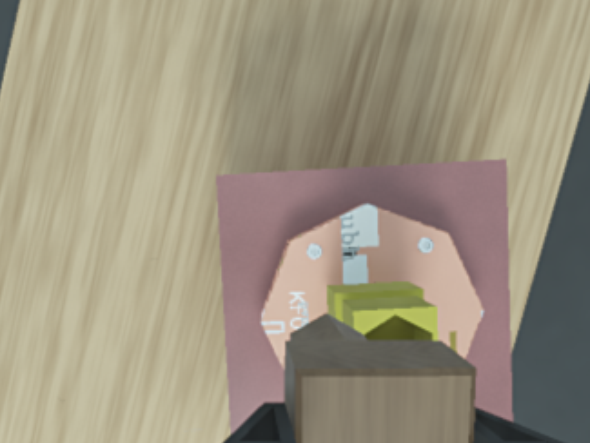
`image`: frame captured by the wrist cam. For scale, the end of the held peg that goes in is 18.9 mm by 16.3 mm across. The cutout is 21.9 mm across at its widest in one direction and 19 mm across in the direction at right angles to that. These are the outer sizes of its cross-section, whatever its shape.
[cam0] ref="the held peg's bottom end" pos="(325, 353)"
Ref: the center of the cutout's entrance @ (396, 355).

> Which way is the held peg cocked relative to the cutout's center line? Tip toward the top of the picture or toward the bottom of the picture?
Up
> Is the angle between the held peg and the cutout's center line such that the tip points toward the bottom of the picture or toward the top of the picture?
Up
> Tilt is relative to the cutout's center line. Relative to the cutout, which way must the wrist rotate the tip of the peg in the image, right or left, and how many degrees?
Right, 2 degrees
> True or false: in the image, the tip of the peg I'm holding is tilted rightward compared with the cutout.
False
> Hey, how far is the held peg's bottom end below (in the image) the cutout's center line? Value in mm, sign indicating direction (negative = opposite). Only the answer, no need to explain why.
-5
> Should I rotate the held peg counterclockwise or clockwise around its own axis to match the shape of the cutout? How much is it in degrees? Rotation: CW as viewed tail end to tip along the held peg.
Counterclockwise, 3°
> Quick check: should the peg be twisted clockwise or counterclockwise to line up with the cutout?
counterclockwise
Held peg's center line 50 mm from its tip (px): (357, 409)
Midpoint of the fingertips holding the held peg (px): (363, 422)
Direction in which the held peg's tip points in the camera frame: [-0.02, -0.15, 0.99]
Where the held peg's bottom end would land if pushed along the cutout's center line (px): (315, 335)
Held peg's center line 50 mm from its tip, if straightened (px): (349, 397)
